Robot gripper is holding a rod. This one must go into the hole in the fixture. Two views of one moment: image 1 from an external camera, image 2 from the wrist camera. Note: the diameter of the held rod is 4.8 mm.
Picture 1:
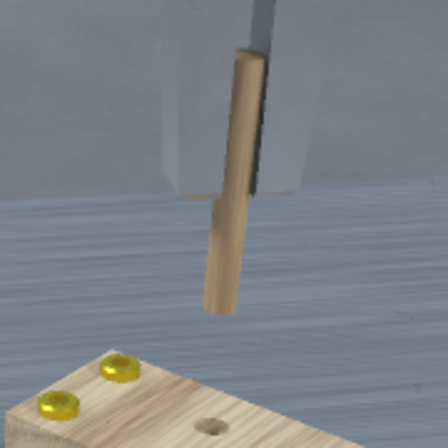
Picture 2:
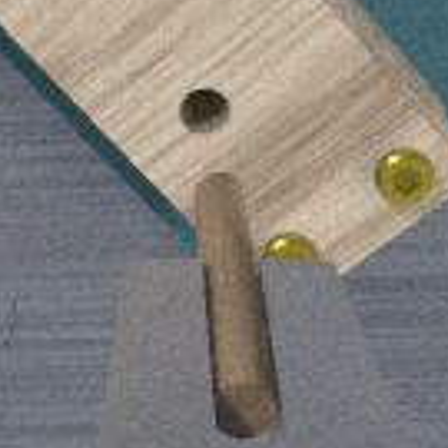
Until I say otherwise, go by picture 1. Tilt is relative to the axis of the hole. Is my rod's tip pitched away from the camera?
Yes.

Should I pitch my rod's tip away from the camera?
No.
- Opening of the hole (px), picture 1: [211, 425]
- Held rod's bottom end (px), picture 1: [219, 307]
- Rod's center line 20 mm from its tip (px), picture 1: [233, 176]
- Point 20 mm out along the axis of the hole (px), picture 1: [223, 302]
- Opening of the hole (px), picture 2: [204, 112]
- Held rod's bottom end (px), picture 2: [218, 195]
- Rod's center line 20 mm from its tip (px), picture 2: [230, 297]
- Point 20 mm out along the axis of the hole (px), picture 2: [212, 197]
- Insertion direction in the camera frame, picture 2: [0.00, -0.44, 0.90]
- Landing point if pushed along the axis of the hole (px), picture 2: [209, 113]
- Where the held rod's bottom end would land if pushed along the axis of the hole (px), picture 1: [207, 425]
